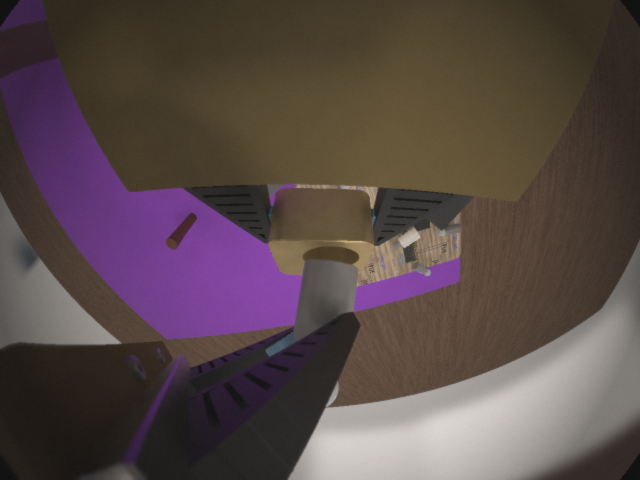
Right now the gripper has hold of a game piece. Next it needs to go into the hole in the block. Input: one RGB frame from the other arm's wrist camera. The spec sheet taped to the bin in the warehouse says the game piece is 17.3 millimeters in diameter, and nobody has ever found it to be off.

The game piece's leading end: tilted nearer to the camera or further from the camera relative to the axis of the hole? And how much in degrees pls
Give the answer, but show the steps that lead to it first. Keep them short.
If it were straight, the game piece would be seen about 70° from end-on
It's seen about 79° from end-on
Its back end leans 79 - 70 = 9° further from the camera, so its leading end points nearer to the camera
Answer: Nearer, 9 deg
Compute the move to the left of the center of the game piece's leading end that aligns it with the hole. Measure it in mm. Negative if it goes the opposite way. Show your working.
Leading end at (331, 265), hole at (330, 258)
Gap along the axis ≈ 5.9 mm
Pushed straight in, it lands at (331, 248)
Its miss has a component of 0.6 px to the right
Scale that way ≈ 2.91 px/mm
Offset = 0.6 / 2.91 = 0.2 mm
Answer: 0.2
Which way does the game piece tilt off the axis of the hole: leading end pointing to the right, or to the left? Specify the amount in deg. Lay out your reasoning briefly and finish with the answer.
Leading end at (331, 265)
10 mm back along its center line: (327, 296)
If it were straight, that would be at (331, 296)
The difference has a component of 4.1 px to the left
At about 3.26 px/mm, that's 4.1 / 3.26 = 1.3 mm
Its back end leans asin(1.3 / 10) = 7° that way, so its leading end points to the right
Answer: Right, 7 deg
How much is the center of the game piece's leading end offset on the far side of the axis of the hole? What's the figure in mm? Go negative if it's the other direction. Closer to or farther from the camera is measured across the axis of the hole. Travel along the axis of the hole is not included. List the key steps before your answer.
Leading end at (331, 265), hole at (330, 258)
Gap along the axis ≈ 5.9 mm
Pushed straight in, it lands at (331, 248)
Its miss has a component of 9.8 px nearer to the camera
Scale that way ≈ 1.15 px/mm
Offset = 9.8 / 1.15 = 8.5 mm
Answer: -8.5
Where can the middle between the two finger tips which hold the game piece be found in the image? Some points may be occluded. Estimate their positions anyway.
(327, 323)
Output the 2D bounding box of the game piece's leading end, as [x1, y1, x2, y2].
[306, 258, 357, 270]
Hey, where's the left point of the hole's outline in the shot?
(302, 258)
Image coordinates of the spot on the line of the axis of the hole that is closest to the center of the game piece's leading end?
(330, 273)
